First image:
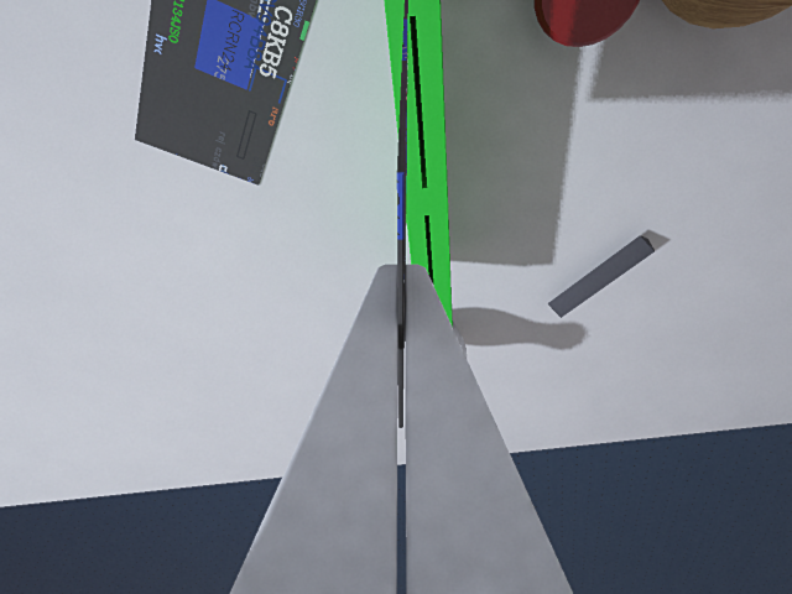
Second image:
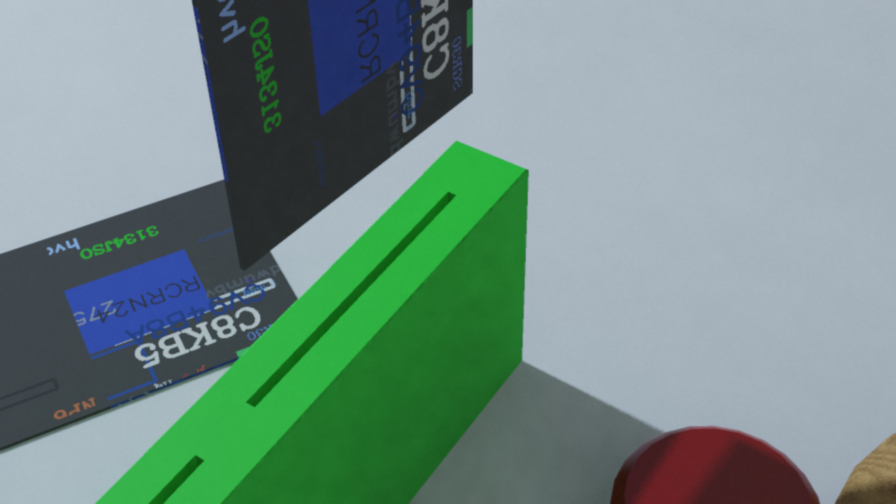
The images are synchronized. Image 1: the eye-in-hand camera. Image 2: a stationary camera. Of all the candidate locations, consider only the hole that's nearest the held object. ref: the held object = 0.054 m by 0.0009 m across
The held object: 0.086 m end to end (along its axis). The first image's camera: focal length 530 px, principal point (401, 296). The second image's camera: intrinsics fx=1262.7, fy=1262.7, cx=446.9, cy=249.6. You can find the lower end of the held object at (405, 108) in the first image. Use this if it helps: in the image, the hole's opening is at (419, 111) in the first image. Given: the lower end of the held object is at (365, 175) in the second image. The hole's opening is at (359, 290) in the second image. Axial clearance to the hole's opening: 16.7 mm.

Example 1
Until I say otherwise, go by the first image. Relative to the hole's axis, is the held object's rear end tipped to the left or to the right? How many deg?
Left, 0.8 deg

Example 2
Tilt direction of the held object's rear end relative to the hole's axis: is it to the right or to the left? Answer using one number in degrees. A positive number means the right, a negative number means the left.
-0.8

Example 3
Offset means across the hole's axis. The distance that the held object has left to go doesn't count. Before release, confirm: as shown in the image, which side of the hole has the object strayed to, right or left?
Left

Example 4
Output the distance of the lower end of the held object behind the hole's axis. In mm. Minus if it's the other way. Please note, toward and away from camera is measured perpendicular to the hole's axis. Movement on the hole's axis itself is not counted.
-8.5

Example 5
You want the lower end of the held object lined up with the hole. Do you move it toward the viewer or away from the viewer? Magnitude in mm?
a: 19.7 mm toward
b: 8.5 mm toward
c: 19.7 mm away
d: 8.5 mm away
d

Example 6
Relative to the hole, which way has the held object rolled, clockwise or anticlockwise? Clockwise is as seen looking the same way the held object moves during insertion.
Clockwise

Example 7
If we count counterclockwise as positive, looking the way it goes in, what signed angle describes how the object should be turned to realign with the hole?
5.2°

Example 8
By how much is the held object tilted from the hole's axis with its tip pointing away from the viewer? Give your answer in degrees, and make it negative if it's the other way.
1.3

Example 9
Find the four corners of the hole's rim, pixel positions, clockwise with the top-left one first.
(409, 18), (415, 17), (427, 186), (422, 187)

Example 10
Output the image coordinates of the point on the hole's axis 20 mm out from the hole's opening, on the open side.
(421, 141)

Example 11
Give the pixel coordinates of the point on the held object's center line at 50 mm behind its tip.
(403, 205)

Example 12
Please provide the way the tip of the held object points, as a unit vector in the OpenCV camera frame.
[0.02, -0.67, 0.75]

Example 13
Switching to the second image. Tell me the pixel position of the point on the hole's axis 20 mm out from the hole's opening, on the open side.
(350, 199)

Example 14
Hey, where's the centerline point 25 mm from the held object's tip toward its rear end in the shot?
(354, 41)

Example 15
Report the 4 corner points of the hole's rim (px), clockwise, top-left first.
(446, 193), (454, 197), (257, 404), (248, 399)

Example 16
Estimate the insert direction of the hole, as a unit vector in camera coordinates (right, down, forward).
[0.02, 0.71, 0.71]

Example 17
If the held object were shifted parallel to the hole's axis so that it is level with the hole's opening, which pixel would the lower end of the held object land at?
(372, 250)

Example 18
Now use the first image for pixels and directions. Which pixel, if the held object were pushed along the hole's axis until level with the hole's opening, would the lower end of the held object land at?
(405, 85)

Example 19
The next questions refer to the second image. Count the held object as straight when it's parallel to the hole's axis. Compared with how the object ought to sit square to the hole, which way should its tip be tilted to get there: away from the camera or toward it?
Away from the camera

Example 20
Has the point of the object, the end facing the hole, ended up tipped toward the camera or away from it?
Toward the camera
